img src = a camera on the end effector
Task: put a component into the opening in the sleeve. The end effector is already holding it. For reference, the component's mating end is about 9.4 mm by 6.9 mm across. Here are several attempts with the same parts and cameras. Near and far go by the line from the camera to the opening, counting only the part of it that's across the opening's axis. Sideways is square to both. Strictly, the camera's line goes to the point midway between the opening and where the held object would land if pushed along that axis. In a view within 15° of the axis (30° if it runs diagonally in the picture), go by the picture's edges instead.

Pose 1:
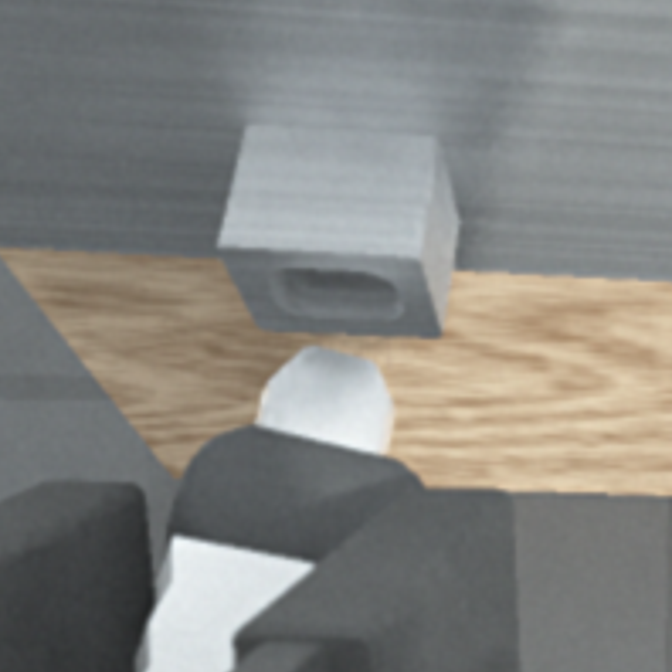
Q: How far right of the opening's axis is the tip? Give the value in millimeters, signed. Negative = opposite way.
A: 1.1
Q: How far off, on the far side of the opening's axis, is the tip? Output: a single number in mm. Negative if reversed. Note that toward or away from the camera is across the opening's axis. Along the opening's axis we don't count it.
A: 3.6
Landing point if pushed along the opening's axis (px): [346, 321]
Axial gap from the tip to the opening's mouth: 4.1 mm

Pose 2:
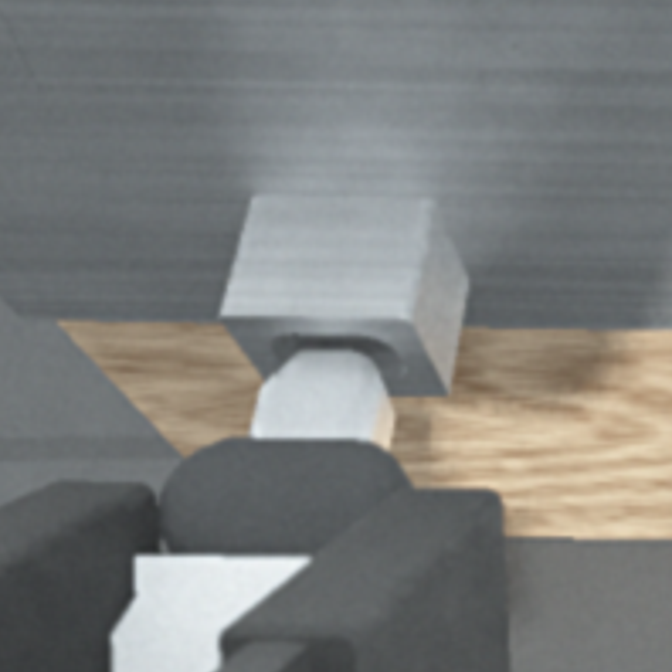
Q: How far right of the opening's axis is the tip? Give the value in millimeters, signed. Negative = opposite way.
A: 0.0
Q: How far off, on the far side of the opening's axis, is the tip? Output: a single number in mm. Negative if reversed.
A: 0.0
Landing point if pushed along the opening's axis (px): [338, 358]
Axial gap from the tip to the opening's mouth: 0.7 mm

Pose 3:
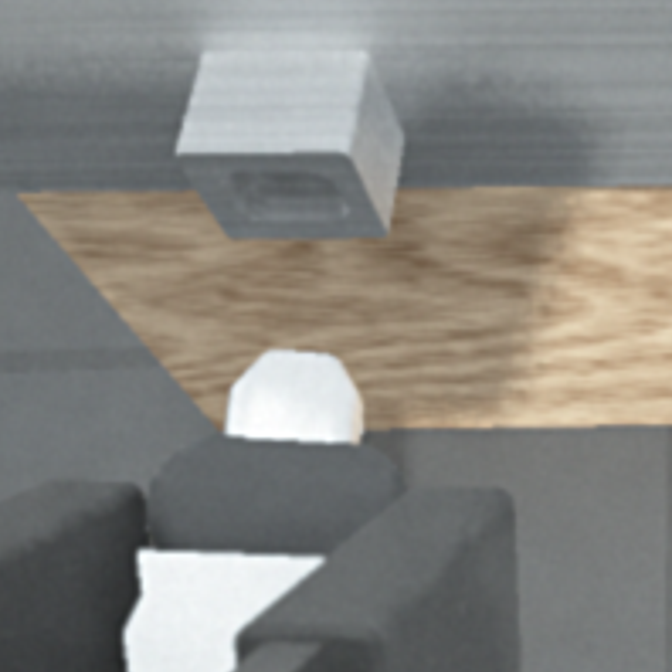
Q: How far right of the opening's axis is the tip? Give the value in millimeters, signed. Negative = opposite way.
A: 3.8
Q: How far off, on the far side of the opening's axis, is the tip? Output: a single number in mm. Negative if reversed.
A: -5.3
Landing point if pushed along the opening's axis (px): [340, 173]
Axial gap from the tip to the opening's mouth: 19.2 mm

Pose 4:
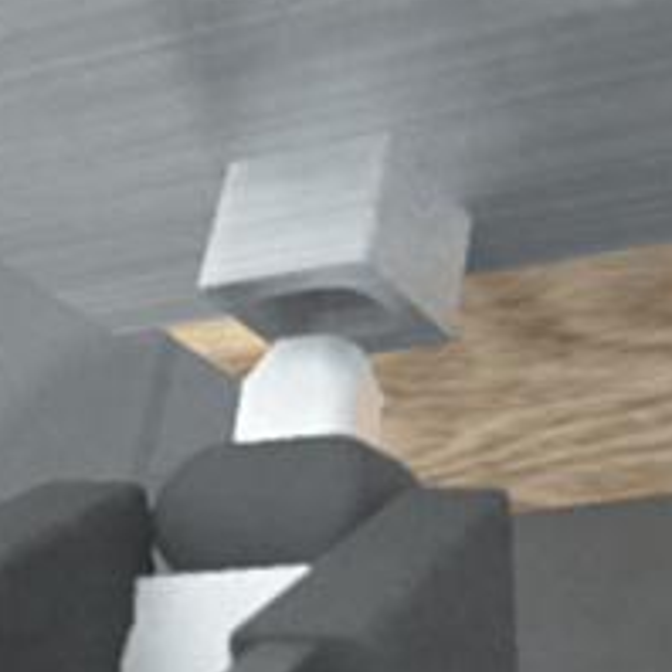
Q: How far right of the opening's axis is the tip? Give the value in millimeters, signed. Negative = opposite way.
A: -0.2
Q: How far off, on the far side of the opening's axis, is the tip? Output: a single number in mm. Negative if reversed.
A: 2.1
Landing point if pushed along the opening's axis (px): [323, 328]
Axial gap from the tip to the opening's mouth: 1.7 mm

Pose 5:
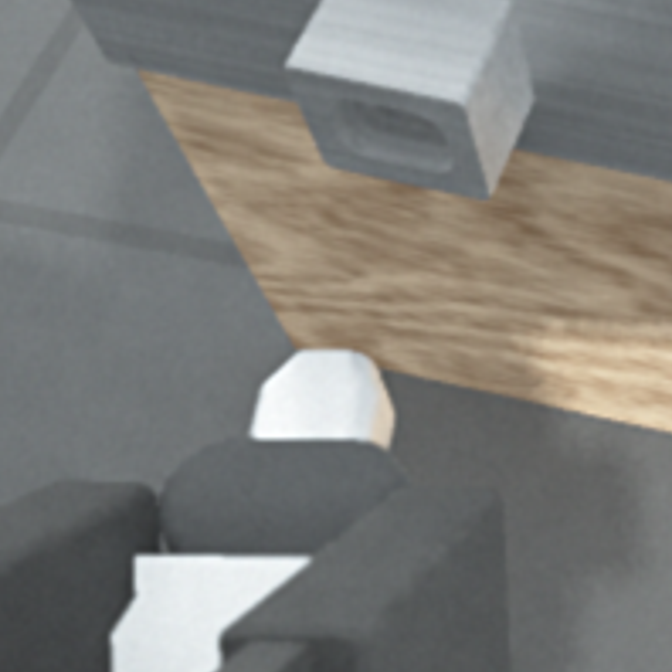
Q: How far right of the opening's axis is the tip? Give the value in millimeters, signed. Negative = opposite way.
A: 3.9
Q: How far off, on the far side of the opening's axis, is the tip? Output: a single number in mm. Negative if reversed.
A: 6.3
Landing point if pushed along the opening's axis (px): [418, 196]
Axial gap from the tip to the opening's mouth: 17.3 mm

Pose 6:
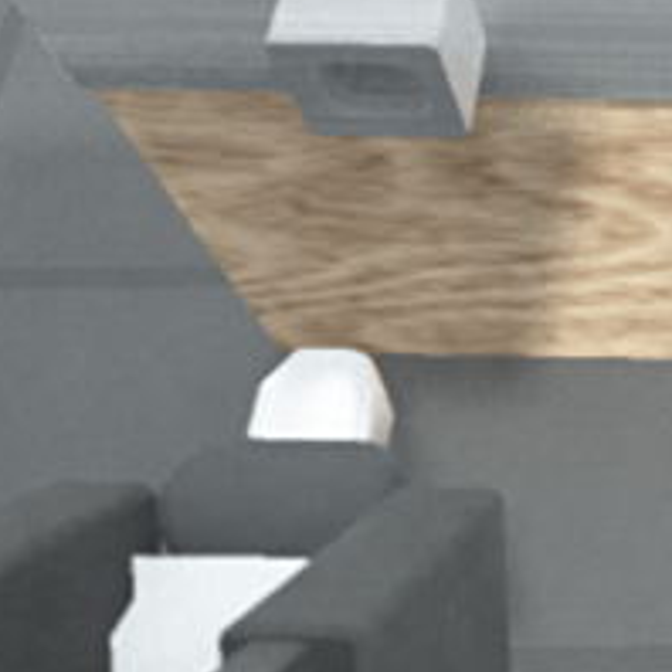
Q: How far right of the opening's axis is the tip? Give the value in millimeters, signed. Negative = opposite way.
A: 2.0
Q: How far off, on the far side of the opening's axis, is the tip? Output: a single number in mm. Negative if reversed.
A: -1.1
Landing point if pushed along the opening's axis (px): [396, 91]
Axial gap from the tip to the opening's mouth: 27.8 mm

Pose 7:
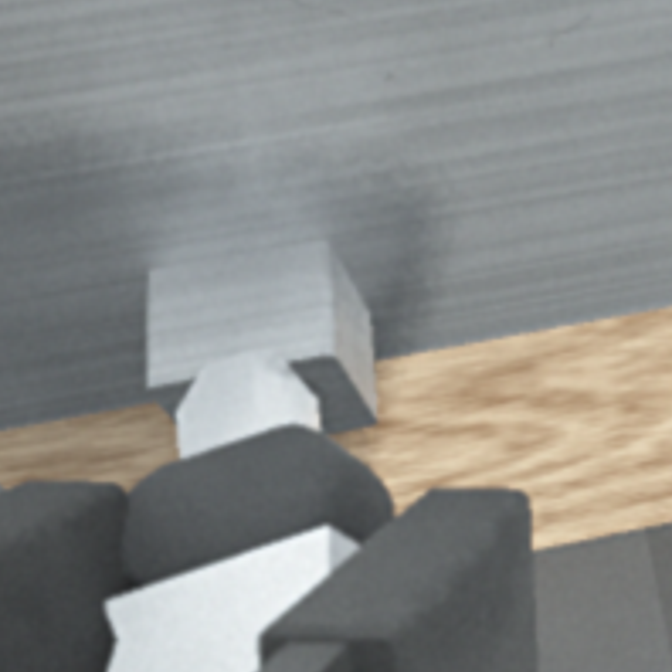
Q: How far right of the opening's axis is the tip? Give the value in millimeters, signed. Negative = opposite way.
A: -1.6
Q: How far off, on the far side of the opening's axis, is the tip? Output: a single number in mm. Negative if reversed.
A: -6.1
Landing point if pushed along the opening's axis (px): [245, 367]
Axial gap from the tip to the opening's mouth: 0.3 mm

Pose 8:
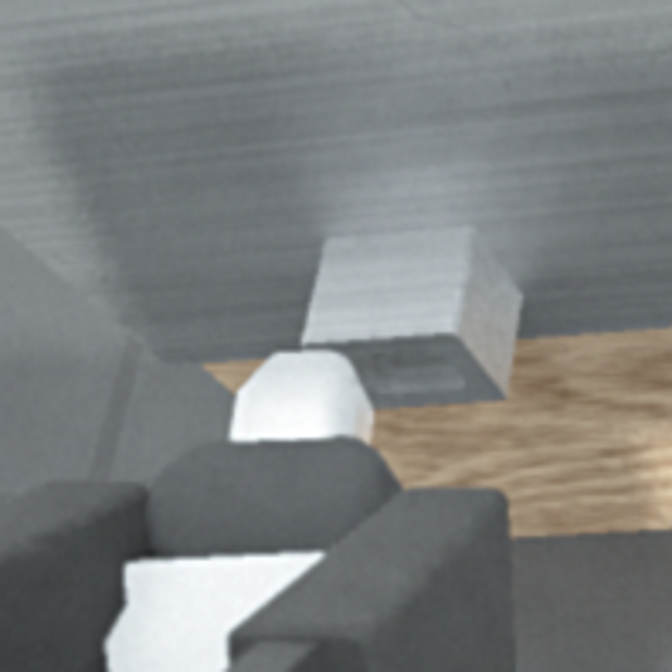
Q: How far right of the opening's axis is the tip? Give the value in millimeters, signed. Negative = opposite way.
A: -7.3
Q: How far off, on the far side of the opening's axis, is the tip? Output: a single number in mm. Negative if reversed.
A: -11.8
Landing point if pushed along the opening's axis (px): [331, 287]
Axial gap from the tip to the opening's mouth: 7.5 mm
